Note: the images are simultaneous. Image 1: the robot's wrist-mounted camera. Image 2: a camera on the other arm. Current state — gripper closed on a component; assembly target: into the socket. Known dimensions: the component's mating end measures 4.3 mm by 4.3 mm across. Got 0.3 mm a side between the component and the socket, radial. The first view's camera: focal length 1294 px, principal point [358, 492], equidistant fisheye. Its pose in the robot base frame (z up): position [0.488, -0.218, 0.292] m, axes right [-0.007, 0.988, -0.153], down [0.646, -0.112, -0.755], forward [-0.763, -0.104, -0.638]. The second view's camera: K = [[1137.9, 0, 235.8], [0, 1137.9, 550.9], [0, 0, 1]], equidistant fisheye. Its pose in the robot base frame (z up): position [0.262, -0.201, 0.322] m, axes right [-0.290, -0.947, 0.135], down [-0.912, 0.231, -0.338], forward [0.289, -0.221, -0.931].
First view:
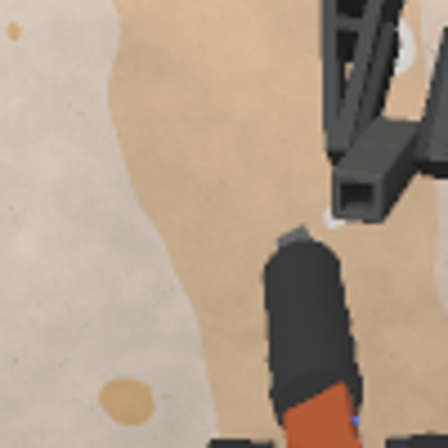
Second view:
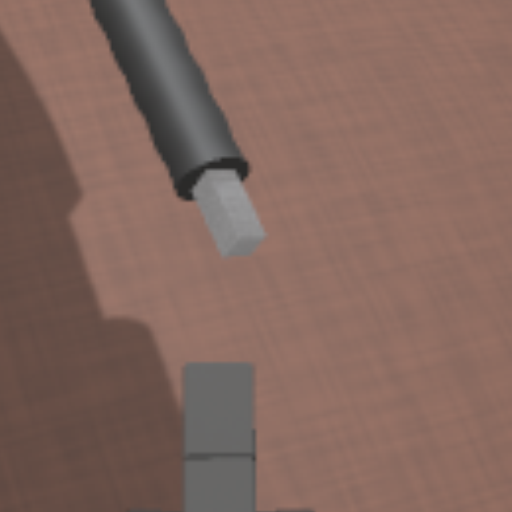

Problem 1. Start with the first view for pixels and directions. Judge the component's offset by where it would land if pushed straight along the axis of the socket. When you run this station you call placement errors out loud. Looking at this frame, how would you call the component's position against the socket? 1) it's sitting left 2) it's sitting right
1
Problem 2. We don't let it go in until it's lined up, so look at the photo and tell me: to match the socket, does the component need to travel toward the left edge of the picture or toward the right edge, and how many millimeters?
Toward the right edge, 3.3 mm
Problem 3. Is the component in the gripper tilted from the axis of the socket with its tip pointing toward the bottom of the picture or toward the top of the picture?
Down
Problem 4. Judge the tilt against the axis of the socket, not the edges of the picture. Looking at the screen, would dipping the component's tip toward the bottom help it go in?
No
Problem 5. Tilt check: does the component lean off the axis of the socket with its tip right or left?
Left
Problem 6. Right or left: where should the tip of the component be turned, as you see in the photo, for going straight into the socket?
right
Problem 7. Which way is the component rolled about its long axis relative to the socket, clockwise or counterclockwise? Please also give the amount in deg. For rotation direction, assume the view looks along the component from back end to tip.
Can't tell exactly from this view: probably between 1 deg counterclockwise and 41 deg counterclockwise. I'd look again from closer, or from another side.
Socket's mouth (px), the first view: [356, 198]
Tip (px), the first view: [297, 243]
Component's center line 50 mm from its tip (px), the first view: [321, 431]
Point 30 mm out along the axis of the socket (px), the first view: [288, 291]
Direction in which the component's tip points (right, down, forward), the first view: [-0.09, -0.55, 0.83]
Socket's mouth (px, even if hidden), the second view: [218, 375]
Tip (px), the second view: [244, 247]
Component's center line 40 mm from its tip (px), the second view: [131, 10]
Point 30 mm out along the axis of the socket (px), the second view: [217, 161]
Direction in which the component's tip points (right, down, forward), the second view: [0.38, 0.91, -0.17]
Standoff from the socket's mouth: 0.0170 m
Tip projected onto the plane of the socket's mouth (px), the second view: [246, 374]
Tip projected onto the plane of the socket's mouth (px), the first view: [335, 194]
